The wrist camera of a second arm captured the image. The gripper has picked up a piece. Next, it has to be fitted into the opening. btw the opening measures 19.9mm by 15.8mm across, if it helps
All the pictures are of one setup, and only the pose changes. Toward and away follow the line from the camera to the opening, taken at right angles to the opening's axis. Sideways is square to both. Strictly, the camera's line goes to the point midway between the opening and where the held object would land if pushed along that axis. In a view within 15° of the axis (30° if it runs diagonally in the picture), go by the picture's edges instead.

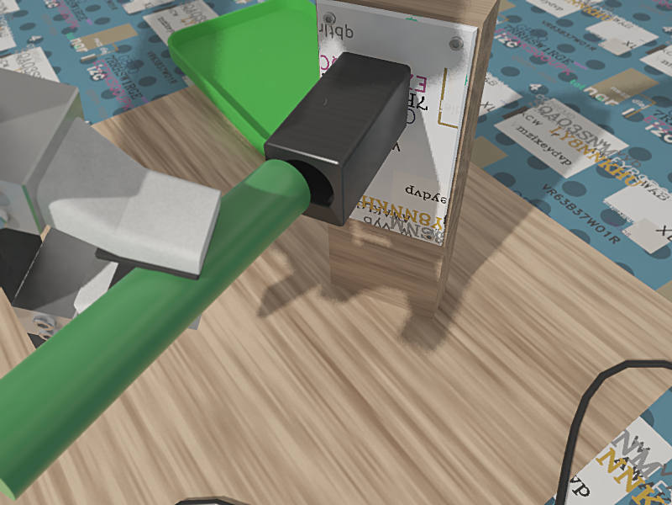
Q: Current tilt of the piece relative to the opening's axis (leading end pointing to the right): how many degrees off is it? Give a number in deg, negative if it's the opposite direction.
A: 7
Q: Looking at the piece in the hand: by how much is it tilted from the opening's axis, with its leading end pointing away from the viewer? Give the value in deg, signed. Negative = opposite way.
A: 5
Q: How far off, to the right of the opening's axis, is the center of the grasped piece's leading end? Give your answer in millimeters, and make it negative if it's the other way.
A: -5.0
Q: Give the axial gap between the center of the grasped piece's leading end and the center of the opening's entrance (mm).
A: 3.4 mm

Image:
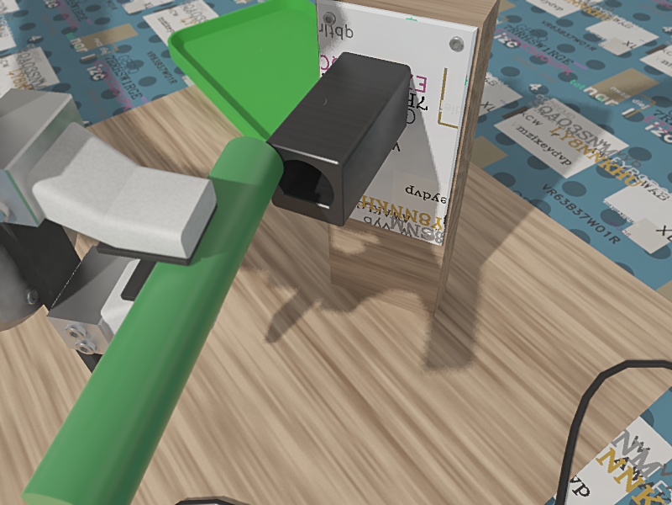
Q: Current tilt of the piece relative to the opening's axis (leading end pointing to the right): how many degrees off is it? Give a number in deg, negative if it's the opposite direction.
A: -9
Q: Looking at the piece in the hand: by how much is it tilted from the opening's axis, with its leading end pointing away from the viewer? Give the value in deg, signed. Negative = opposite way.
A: 7
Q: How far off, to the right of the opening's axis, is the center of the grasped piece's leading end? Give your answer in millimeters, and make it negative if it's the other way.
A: -16.8
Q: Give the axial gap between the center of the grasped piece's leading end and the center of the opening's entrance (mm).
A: 2.7 mm

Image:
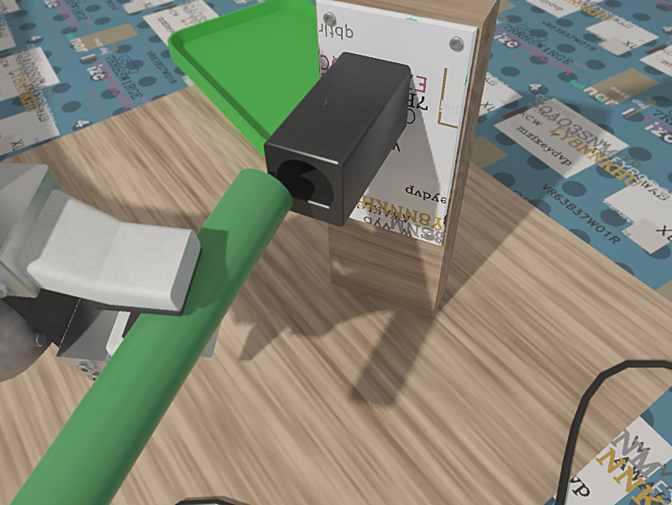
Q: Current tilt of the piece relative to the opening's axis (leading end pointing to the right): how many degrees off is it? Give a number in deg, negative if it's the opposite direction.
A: -4
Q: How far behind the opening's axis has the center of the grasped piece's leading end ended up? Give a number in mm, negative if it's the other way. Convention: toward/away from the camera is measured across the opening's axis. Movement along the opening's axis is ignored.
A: 6.0
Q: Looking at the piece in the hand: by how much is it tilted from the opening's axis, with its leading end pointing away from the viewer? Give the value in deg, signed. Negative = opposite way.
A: -7
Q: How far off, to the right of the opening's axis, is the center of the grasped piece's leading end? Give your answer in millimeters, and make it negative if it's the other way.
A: -8.9
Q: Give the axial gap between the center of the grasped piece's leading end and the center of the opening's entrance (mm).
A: 6.0 mm

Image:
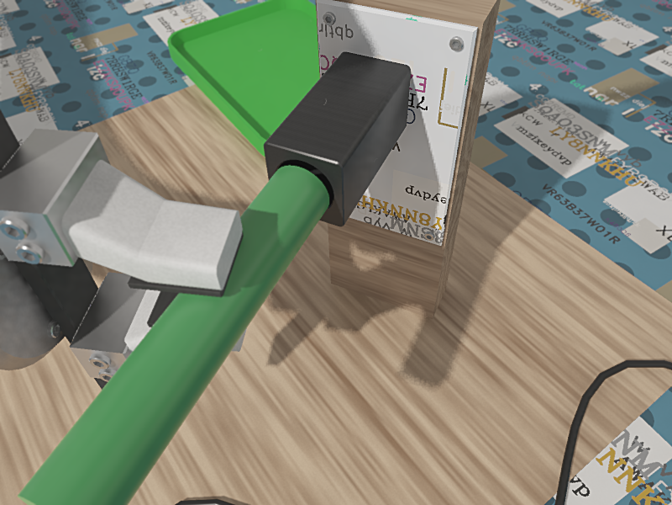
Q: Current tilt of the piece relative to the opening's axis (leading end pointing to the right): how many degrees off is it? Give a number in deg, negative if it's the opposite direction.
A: 0
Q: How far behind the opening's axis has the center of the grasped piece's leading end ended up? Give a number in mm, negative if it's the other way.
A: 0.0
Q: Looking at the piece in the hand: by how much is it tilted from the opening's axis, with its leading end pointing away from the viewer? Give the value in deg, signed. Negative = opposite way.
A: 0
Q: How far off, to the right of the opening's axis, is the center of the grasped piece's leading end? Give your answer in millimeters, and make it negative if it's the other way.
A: 0.0
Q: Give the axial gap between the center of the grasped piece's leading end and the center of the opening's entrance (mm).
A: 2.1 mm

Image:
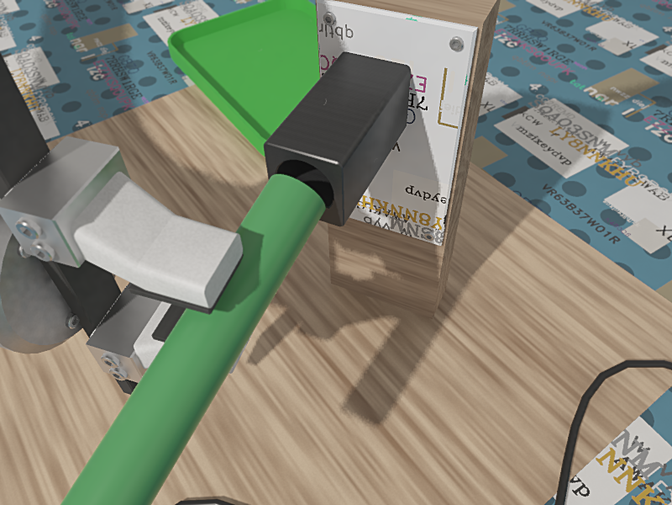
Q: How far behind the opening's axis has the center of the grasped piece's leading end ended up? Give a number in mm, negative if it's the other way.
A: -0.1
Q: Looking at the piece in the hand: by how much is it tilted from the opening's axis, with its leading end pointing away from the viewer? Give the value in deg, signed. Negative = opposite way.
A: -16
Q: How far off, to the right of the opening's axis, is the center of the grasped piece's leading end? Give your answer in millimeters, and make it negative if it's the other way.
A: -0.2
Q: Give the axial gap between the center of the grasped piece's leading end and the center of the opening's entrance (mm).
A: 4.1 mm

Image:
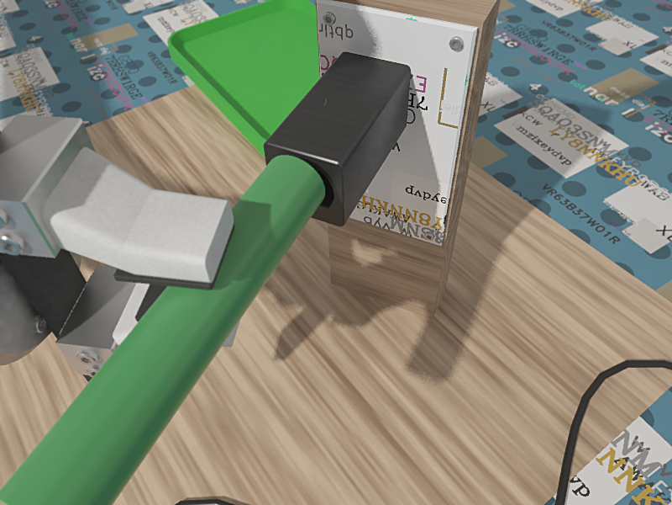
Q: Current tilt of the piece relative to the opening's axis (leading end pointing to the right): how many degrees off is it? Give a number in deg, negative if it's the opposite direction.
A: 0
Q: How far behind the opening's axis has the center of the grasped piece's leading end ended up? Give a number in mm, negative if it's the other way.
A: -5.0
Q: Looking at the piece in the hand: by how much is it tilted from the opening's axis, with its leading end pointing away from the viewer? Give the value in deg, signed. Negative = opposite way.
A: 0
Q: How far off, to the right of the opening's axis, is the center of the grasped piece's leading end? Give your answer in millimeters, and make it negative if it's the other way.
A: -2.9
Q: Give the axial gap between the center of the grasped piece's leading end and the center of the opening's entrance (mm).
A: 4.6 mm

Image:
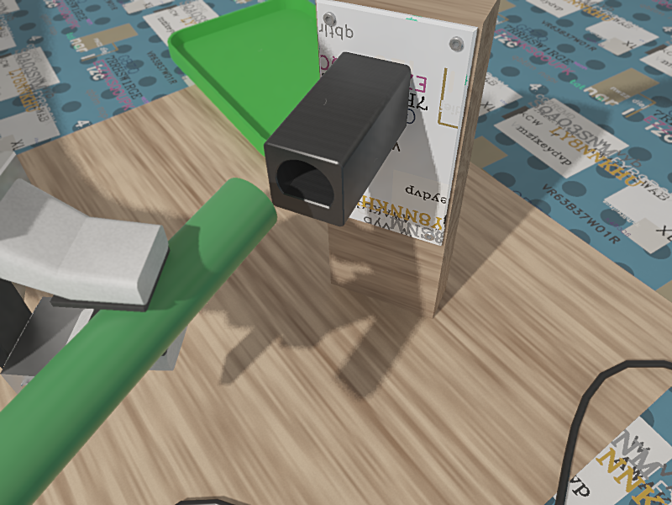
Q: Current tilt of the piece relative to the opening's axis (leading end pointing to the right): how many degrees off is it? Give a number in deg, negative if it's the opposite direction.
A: 4
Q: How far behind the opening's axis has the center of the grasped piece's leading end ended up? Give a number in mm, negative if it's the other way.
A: 5.8
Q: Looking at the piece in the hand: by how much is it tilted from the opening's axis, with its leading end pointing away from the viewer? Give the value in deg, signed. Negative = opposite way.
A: -6
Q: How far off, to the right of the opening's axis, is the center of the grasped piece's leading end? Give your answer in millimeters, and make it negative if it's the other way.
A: -9.9
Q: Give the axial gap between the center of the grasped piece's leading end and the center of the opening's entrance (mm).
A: 13.1 mm

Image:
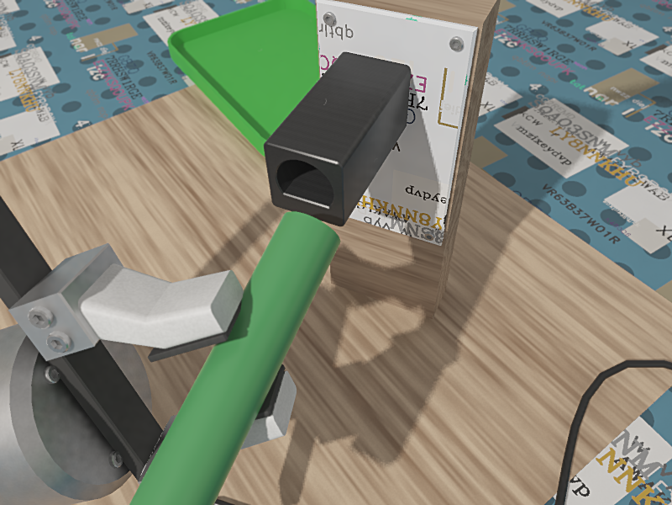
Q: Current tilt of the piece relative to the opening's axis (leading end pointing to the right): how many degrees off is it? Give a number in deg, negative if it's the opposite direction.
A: -7
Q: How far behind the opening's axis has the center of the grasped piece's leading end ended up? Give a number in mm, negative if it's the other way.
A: 3.0
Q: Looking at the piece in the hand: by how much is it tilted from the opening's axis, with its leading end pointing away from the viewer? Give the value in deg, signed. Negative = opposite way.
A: -15
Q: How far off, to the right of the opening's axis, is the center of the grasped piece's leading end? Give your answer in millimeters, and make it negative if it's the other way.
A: 9.4
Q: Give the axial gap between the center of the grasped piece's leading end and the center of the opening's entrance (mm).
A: 9.6 mm
